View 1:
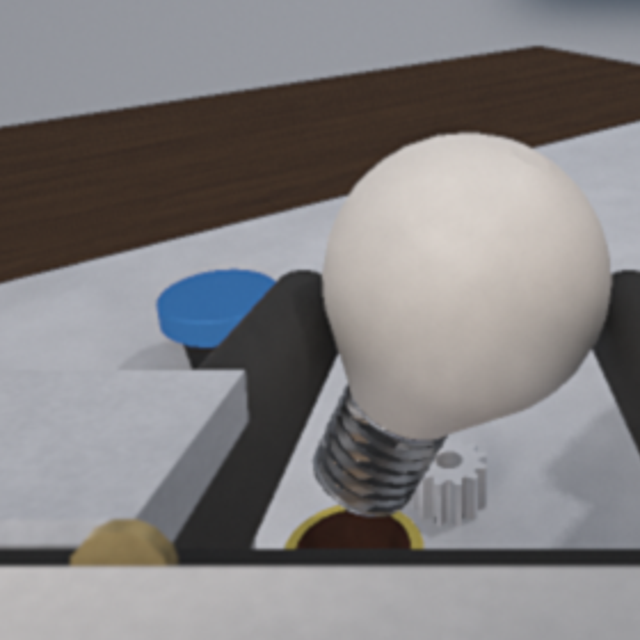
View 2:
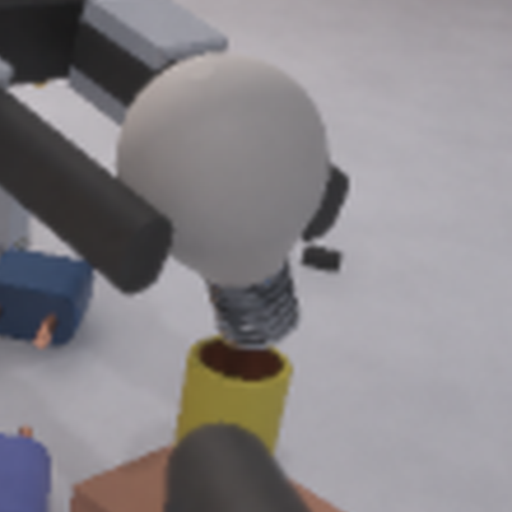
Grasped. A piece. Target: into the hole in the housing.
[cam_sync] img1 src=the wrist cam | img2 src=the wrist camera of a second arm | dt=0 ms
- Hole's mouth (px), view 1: [353, 548]
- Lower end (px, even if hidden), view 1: [362, 475]
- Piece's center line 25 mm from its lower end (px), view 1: [425, 355]
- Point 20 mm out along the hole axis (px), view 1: [345, 442]
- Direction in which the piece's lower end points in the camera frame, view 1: [-0.41, 0.80, 0.44]
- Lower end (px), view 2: [259, 323]
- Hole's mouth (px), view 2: [240, 359]
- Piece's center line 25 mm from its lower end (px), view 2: [235, 224]
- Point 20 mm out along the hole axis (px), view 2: [257, 272]
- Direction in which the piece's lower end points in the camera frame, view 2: [0.29, 0.70, 0.65]
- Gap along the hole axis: 10.7 mm
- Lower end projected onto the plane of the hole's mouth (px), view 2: [250, 369]
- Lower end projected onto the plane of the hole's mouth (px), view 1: [366, 529]
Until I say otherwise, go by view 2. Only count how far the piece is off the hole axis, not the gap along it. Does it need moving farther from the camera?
Yes.
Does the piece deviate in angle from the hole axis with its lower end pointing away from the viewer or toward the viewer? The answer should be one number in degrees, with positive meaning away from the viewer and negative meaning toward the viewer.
17
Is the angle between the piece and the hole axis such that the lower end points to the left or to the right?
Right
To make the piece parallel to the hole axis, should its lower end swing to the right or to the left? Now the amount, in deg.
18° left
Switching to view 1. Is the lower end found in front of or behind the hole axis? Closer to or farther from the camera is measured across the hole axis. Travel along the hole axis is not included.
Behind
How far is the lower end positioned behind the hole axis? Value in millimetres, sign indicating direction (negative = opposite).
3.9
